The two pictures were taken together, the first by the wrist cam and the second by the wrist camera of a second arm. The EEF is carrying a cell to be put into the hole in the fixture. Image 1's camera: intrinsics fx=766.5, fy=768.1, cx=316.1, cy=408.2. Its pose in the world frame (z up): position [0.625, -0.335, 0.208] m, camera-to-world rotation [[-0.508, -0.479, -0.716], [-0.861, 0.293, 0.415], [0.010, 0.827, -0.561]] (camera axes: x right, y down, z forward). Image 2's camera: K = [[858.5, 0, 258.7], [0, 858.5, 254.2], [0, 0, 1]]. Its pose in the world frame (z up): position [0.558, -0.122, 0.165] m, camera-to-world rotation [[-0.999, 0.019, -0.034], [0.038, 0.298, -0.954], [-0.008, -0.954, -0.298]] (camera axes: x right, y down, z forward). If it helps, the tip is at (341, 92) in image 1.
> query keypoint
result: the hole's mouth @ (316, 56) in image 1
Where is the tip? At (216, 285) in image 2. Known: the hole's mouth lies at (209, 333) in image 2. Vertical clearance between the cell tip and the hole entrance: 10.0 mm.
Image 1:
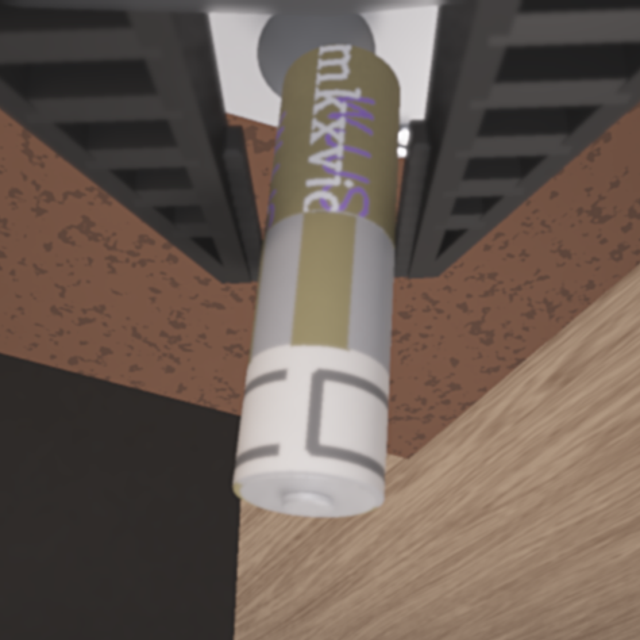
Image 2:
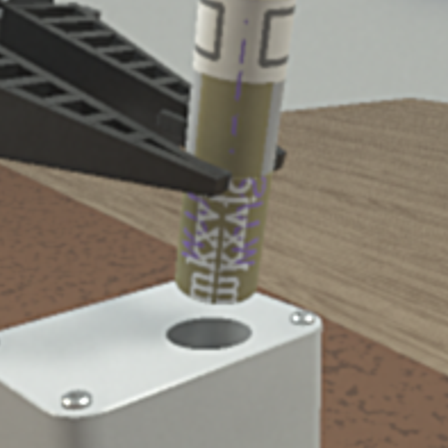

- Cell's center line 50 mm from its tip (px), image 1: (317, 385)
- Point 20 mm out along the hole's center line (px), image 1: (317, 133)
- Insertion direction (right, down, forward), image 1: [-0.01, -0.83, 0.56]
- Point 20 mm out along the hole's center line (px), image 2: (206, 247)
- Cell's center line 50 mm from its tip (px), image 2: (240, 64)
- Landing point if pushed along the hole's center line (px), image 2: (217, 327)
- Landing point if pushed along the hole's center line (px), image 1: (339, 54)
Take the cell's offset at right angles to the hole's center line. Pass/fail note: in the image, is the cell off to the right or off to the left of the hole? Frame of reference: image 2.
Off to the right
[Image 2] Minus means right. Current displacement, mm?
-2 mm
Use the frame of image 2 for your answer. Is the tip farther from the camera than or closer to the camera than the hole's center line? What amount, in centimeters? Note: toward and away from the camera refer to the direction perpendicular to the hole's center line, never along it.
Farther, 0.3 cm
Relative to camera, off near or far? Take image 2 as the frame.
Far
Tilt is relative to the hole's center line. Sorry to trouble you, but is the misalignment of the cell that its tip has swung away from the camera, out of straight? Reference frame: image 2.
Yes
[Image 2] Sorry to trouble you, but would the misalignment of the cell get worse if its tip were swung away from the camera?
Yes
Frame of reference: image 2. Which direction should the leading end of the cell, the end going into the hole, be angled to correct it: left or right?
right
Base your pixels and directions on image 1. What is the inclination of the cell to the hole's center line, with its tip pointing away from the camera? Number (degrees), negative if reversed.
-11
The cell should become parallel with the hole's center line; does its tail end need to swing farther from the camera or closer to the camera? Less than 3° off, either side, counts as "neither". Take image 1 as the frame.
Closer
